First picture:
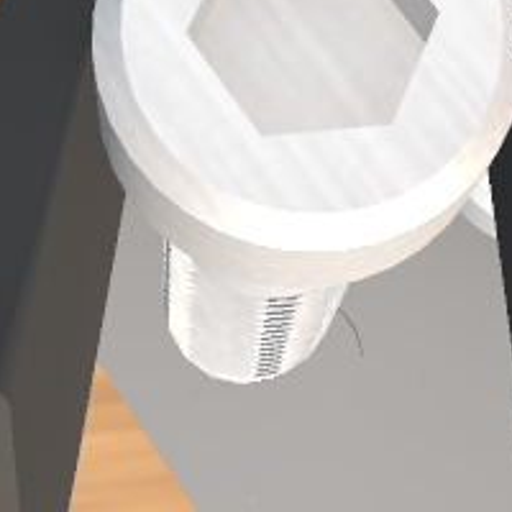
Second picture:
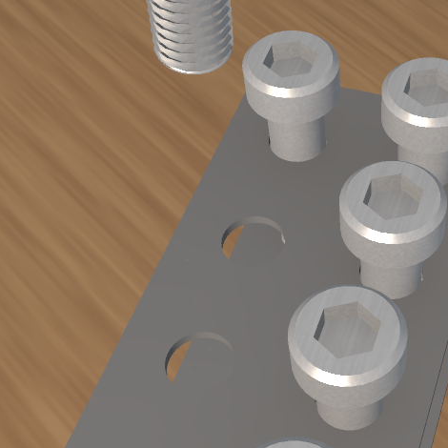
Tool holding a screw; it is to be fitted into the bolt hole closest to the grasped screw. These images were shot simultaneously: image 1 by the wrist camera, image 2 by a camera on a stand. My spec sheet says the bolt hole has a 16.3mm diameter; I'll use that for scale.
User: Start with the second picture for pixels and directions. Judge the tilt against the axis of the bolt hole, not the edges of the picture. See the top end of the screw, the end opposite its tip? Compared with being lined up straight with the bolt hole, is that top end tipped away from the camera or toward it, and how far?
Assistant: Toward the camera, 4 degrees.

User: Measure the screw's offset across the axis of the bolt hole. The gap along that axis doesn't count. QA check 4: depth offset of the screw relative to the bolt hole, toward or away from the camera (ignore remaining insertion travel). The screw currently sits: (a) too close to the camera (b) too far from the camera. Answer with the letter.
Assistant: b

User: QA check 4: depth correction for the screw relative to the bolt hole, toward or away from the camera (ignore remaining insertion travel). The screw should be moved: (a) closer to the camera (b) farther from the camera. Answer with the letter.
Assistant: a

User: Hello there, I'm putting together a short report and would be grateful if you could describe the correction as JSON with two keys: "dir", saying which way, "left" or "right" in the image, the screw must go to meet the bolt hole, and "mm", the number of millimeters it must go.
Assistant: {"dir": "right", "mm": 5.2}

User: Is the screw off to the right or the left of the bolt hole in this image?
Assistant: The left

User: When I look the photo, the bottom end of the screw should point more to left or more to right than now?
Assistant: right

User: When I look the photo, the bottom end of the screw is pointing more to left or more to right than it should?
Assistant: left

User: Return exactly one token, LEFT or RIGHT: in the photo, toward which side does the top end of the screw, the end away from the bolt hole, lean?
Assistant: RIGHT
